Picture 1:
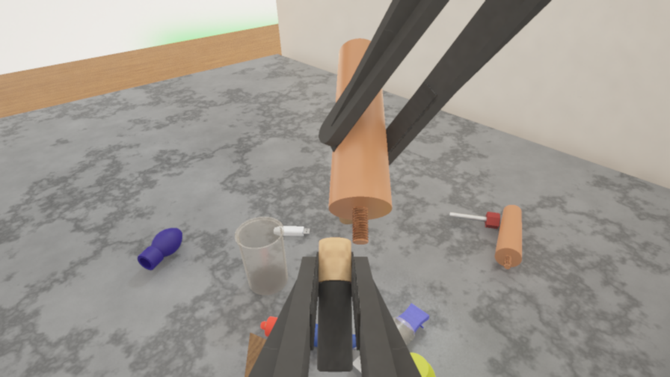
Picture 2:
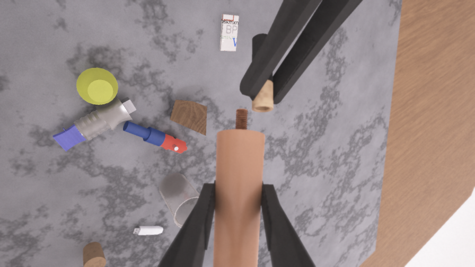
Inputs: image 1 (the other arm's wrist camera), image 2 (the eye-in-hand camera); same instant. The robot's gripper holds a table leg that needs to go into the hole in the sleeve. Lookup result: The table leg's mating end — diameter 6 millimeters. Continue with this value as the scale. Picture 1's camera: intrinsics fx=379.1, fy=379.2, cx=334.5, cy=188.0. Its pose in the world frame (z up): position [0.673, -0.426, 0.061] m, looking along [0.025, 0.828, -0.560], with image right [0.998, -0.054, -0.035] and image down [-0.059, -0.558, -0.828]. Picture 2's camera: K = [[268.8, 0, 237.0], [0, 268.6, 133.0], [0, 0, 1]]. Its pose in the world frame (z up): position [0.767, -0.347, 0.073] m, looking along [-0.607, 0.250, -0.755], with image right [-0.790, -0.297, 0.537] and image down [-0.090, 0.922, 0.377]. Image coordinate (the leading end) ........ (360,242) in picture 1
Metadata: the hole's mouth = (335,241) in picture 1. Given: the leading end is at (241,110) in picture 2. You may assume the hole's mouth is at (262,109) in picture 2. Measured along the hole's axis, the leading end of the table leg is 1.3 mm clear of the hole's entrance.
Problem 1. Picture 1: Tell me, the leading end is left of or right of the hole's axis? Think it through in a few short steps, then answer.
Leading end at (360,242), hole at (335,241)
Gap along the axis ≈ 1.3 mm
Pushed straight in, it lands at (360,245)
Its miss has a component of 25.5 px right
Scale that way ≈ 2.86 px/mm
Offset = 25.5 / 2.86 = 8.9 mm
So: right
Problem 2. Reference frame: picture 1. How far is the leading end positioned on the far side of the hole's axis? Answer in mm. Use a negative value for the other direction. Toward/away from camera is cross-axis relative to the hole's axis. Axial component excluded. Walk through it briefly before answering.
Picture 1: leading end at (360,242), hole at (335,241)
Picture 2: leading end at (241,110), hole at (262,109)
Let g be the gap along the axis, d the offset away from picture 1's camera, and s the offset to the right in picture 1
s ≈ 8.9 mm
In picture 1 it looks -0.2 mm out along the axis: 0.96 g - 0.27 d + 0.01 s = -0.2
In picture 2 it looks -10.2 mm across the axis (right is positive): -0.71 d - 0.71 s = -10.2
Solving: g = 1.2 mm, d = 5.5 mm
So: 5.5
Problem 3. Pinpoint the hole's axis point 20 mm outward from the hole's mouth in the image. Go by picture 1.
(335,188)
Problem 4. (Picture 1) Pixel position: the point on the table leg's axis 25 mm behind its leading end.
(359,179)
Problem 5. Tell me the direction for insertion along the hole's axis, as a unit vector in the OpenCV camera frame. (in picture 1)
[0.00, 0.91, -0.40]
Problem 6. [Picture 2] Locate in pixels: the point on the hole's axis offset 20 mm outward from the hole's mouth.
(262,147)
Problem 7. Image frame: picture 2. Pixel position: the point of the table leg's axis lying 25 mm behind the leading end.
(239,159)
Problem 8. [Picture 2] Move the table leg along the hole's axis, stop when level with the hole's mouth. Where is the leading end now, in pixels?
(242,107)
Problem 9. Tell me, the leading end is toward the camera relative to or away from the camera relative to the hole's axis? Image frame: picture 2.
toward
